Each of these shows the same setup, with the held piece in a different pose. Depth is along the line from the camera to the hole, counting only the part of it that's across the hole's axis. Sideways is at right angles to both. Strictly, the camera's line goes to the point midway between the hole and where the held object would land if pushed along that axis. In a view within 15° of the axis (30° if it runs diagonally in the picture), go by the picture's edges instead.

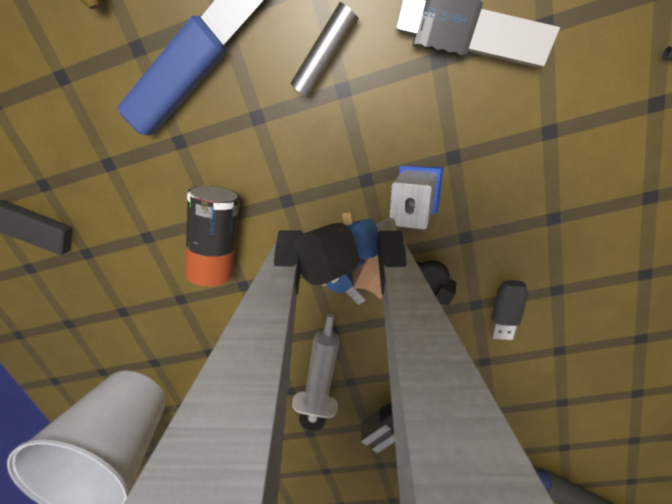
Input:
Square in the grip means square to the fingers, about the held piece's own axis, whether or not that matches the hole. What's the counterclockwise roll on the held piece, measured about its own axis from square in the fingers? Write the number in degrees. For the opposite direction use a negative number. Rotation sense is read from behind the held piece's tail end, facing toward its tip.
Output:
22
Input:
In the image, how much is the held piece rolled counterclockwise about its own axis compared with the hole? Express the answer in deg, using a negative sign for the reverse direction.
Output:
22
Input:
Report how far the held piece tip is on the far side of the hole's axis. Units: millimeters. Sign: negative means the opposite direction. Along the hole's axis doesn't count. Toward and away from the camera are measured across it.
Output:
1.1
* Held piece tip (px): (392, 225)
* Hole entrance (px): (409, 206)
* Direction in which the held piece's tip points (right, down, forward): [0.69, -0.30, 0.66]

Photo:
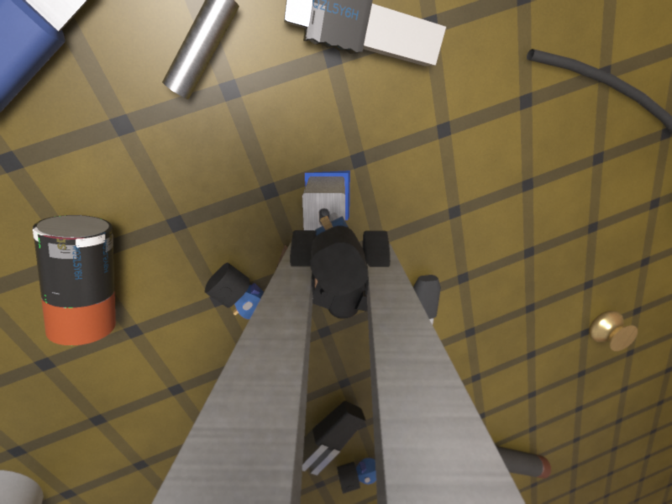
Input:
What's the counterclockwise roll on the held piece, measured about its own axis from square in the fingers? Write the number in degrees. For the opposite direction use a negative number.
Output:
28
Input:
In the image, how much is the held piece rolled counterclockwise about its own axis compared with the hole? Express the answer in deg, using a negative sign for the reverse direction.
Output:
28
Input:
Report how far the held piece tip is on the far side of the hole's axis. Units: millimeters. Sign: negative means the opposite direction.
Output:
-0.5
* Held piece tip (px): (335, 219)
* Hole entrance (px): (324, 217)
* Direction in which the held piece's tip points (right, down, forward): [-0.02, -0.43, 0.90]
